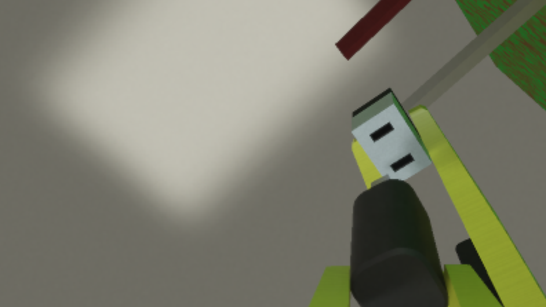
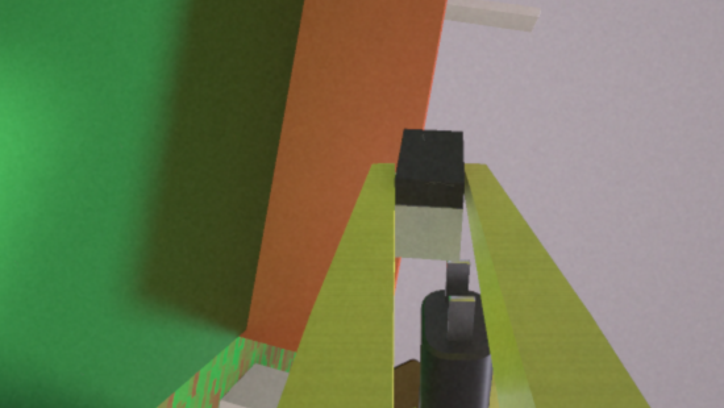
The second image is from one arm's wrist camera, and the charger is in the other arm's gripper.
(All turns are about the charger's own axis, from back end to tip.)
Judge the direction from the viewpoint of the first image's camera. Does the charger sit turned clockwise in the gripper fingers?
no
